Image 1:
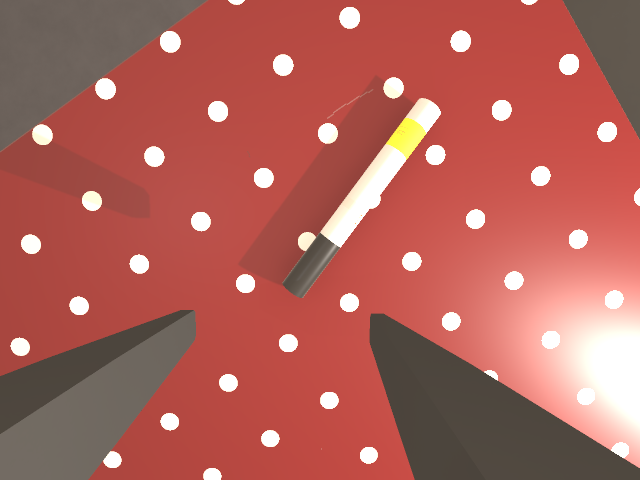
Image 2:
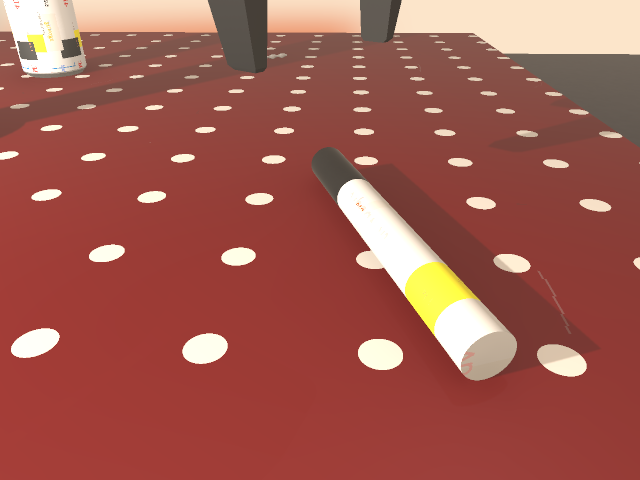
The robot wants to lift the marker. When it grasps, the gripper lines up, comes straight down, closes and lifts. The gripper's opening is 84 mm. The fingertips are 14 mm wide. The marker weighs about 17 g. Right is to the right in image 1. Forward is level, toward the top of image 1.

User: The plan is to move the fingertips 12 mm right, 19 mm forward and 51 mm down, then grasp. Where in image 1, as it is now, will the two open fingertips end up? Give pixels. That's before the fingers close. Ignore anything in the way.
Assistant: (243, 265) and (375, 268)

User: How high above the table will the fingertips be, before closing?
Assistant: 6 mm

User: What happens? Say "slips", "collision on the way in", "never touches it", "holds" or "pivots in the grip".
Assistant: holds

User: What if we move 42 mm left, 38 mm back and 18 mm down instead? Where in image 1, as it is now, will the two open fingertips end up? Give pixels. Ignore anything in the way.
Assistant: (133, 379) and (287, 381)

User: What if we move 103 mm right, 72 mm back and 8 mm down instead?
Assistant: (401, 447) and (556, 449)

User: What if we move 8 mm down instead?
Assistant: (201, 318) and (367, 321)

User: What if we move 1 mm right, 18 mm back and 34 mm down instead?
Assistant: (219, 332) and (361, 335)

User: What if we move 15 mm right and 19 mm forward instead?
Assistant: (225, 284) and (400, 288)

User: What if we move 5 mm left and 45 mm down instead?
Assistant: (214, 297) and (349, 300)

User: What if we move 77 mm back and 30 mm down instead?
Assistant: (219, 430) and (359, 432)
